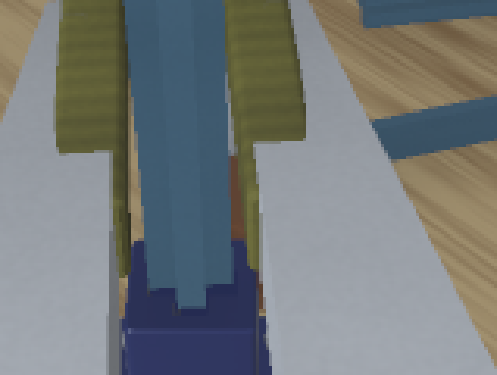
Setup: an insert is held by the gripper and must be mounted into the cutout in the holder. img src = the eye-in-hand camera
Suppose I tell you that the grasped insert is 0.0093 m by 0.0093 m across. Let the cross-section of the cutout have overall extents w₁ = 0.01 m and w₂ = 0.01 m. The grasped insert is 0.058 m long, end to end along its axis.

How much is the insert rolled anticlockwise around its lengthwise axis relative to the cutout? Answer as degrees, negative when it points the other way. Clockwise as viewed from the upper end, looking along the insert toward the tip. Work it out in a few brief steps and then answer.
Across its tip, its midline runs from (148, 278) to (232, 273)
Matched to the cutout, that would run from (148, 275) to (232, 275)
So it's rolled about 4° anticlockwise
Answer: 4
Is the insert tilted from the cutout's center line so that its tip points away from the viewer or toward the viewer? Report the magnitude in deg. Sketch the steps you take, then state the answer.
If it were straight, the insert would be seen about 45° from end-on
It's seen about 43° from end-on
Its upper end leans 45 - 43 = 2° toward the viewer, so its tip points away from the viewer
Answer: Away, 2°
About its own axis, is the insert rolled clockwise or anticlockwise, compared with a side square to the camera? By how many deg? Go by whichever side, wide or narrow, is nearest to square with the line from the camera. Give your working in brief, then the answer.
Across its tip, its midline runs from (148, 278) to (232, 273)
Square to the camera, that would run from (148, 278) to (232, 273)
So it's rolled about 0°
Answer: 0°
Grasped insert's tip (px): (190, 275)
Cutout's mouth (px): (192, 282)
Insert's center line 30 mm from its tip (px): (177, 60)
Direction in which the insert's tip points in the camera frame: [0.05, 0.81, 0.58]
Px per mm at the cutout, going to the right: 9.0
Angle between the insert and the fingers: 88°
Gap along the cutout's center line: 1.7 mm
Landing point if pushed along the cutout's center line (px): (190, 287)
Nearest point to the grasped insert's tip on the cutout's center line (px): (191, 271)
